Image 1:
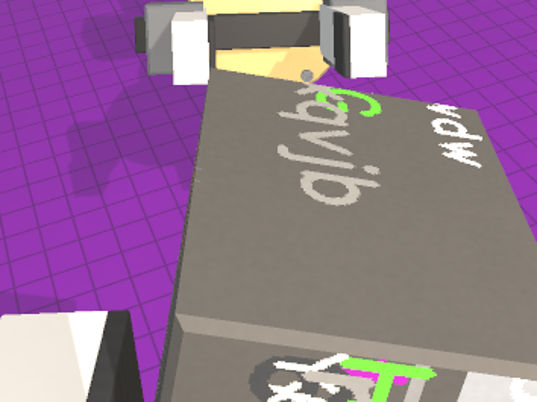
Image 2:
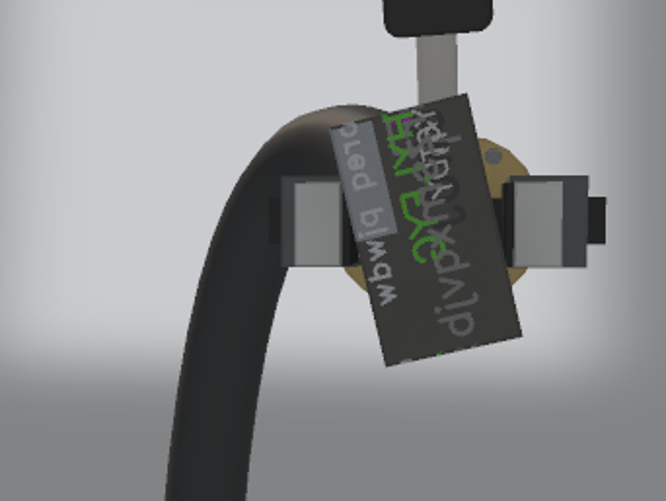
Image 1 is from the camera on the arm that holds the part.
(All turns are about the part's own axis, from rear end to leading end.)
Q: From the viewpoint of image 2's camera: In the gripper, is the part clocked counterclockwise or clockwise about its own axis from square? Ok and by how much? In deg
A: 13° counterclockwise
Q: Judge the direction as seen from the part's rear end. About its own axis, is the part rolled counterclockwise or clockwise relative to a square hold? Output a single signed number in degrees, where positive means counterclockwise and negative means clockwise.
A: -13
